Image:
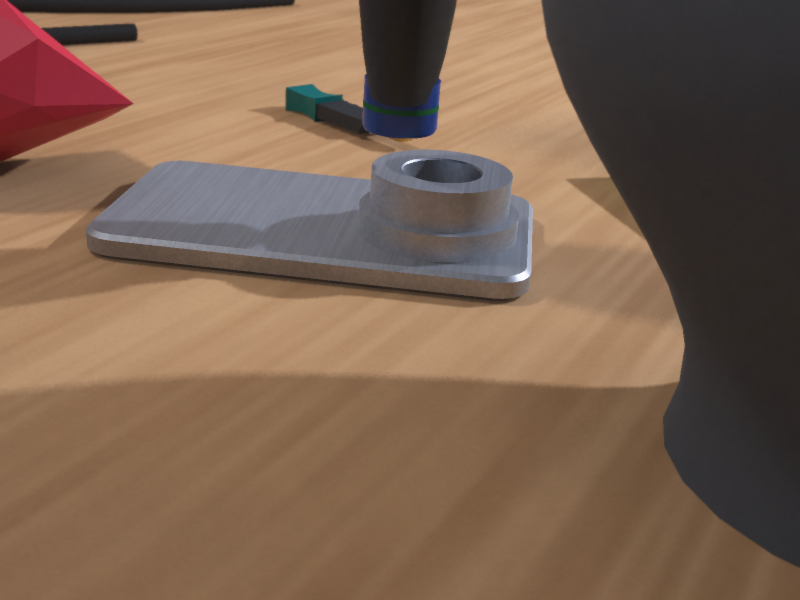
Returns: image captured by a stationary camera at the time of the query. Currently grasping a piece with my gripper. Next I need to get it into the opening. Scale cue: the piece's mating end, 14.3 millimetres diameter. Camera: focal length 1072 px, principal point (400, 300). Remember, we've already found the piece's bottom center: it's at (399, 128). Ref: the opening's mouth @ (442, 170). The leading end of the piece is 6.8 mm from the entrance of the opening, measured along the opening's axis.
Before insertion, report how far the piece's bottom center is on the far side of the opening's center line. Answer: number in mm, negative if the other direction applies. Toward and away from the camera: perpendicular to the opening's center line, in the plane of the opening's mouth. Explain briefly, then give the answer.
Bottom at (399, 128), opening at (442, 170)
Gap along the axis ≈ 6.8 mm
Pushed straight in, it lands at (397, 163)
Its miss has a component of 3.5 px further from the camera
Scale that way ≈ 1.54 px/mm
Offset = 3.5 / 1.54 = 2.3 mm
Answer: +2.3
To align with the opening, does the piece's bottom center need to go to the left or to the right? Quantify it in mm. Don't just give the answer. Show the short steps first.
Bottom at (399, 128), opening at (442, 170)
Gap along the axis ≈ 6.8 mm
Pushed straight in, it lands at (397, 163)
Its miss has a component of 45.7 px to the left
Scale that way ≈ 5.21 px/mm
Offset = 45.7 / 5.21 = 8.8 mm
Answer: Right, 8.8 mm
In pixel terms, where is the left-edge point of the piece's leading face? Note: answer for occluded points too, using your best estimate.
(364, 126)
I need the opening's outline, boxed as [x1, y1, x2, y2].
[403, 158, 481, 182]
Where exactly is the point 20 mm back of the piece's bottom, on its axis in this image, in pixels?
(406, 21)
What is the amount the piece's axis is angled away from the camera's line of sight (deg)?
75°
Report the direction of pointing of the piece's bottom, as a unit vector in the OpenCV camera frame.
[-0.07, 0.91, 0.41]
